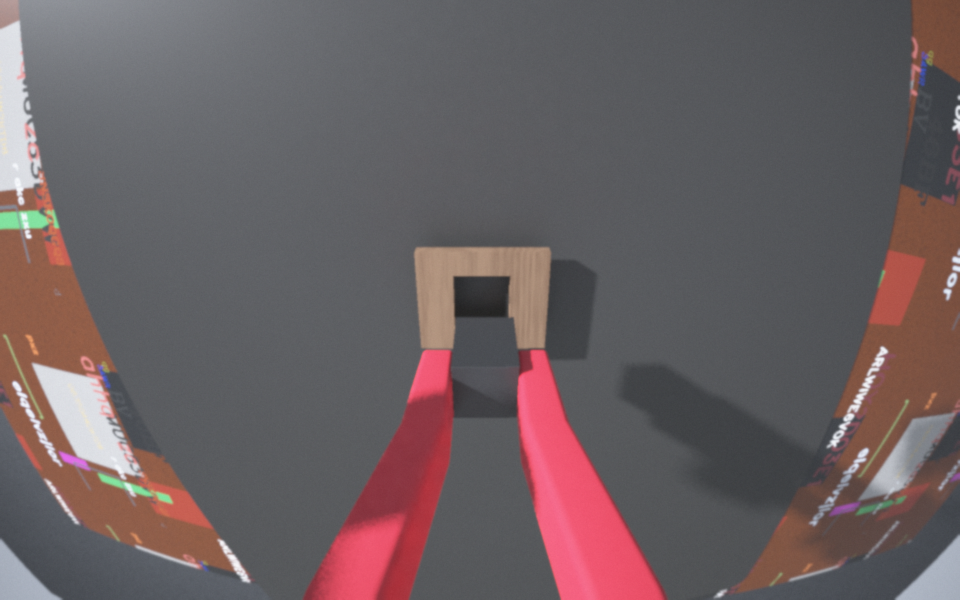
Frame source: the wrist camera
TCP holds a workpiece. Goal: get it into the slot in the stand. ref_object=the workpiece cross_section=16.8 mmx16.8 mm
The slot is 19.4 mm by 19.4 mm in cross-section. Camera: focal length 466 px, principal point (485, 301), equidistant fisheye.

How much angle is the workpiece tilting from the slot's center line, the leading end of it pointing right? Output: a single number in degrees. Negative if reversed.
0
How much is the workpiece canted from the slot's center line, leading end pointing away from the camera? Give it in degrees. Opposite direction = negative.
0
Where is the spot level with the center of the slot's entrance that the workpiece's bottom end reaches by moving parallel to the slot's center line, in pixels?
(484, 302)
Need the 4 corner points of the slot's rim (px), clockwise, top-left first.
(452, 275), (510, 275), (509, 325), (454, 325)
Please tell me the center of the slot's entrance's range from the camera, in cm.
16.0 cm
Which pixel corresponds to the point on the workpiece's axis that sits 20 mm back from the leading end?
(485, 382)
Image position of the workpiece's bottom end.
(484, 341)
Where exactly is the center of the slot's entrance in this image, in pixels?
(481, 301)
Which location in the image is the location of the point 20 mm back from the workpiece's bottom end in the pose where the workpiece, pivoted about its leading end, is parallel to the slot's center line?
(485, 382)
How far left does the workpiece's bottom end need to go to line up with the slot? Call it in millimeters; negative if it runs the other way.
+1.0
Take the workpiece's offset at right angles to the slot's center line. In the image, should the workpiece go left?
Yes
